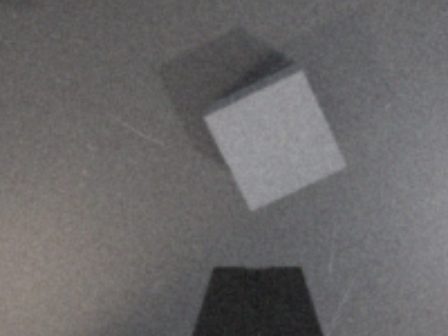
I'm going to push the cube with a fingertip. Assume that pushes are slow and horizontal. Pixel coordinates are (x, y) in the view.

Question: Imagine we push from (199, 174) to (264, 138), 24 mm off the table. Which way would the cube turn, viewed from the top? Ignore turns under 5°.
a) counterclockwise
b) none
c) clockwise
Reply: b
